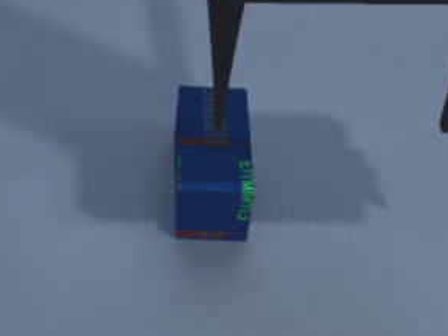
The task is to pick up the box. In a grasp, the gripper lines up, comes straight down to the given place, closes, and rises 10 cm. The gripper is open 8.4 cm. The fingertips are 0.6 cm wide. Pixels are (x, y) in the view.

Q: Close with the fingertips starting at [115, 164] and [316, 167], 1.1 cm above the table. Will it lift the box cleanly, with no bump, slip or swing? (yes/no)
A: yes
